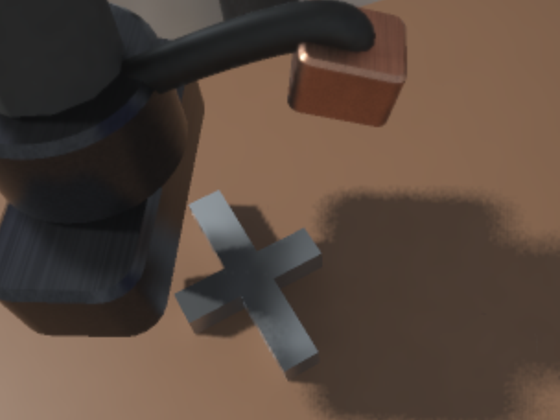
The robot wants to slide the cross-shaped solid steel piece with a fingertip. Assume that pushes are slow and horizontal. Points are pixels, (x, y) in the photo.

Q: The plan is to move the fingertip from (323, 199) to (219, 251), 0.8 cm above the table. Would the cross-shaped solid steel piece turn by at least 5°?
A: Yes.
